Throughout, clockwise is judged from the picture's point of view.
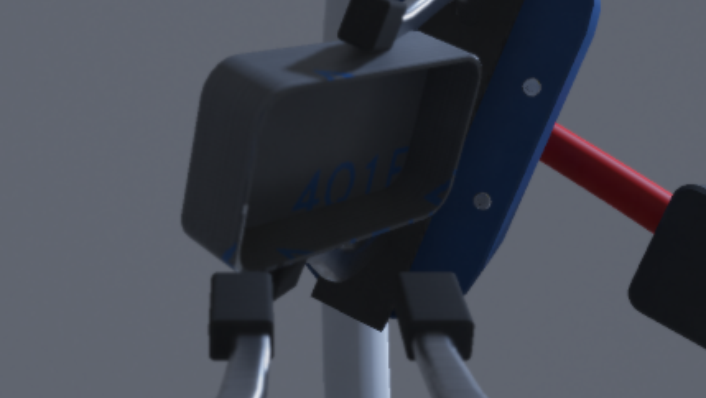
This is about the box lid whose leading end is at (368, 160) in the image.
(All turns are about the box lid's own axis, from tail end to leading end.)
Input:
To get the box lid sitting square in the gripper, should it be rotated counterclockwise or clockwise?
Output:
Clockwise

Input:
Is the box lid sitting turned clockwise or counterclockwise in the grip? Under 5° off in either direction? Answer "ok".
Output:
Counterclockwise
